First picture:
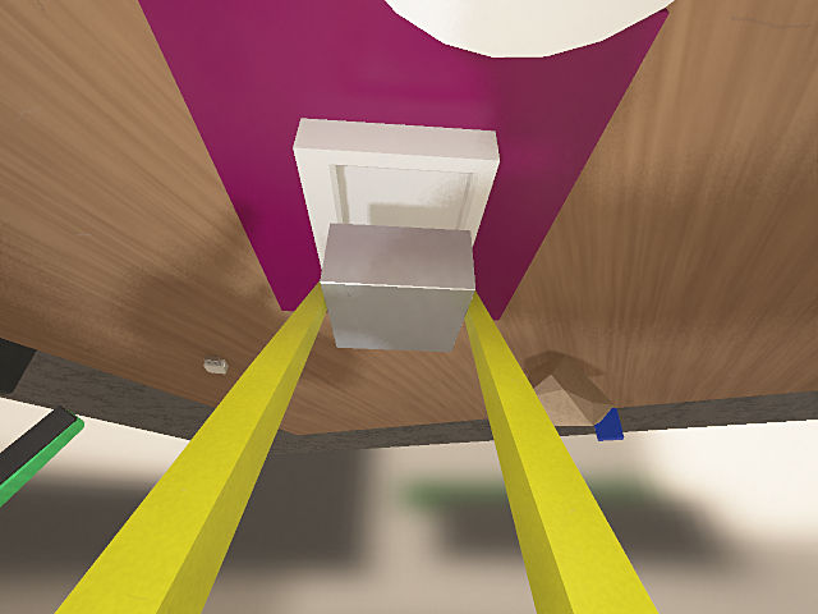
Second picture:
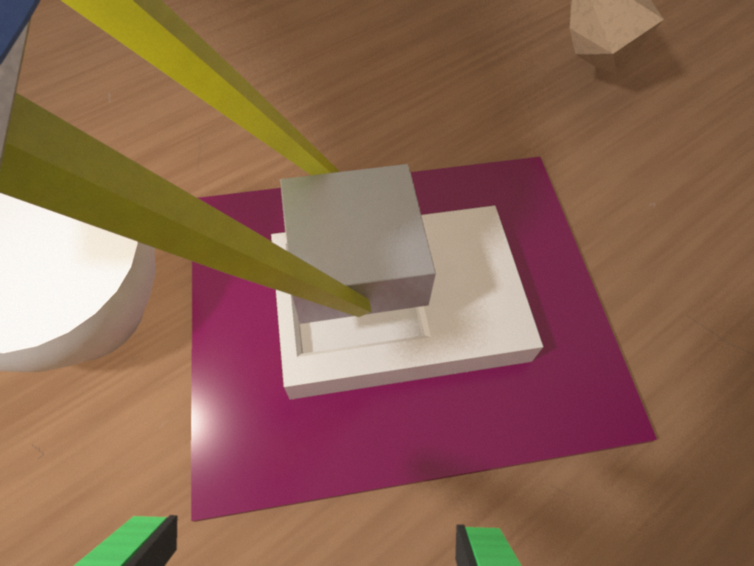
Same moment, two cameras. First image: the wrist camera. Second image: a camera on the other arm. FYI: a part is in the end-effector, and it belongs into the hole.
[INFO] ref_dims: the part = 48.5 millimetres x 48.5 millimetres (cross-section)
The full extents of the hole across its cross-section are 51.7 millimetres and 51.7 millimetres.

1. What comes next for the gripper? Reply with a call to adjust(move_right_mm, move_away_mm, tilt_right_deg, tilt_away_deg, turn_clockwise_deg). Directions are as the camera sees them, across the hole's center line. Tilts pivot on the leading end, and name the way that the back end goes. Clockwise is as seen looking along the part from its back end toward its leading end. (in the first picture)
adjust(0.6, -0.8, 0, 0, 0)
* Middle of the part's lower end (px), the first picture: (398, 268)
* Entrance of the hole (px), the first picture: (401, 222)
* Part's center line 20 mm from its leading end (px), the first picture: (396, 311)
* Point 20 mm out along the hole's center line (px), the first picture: (400, 259)
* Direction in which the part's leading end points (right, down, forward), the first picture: [0.02, -0.86, 0.51]
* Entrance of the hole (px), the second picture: (354, 288)
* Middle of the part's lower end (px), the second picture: (355, 260)
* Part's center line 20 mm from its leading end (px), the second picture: (354, 231)
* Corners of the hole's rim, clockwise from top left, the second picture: (290, 246), (402, 231), (425, 333), (301, 351)
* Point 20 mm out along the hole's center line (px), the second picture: (353, 264)
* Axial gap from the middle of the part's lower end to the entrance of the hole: 24.0 mm
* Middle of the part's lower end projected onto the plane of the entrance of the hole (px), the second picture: (356, 288)
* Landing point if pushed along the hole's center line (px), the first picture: (400, 223)
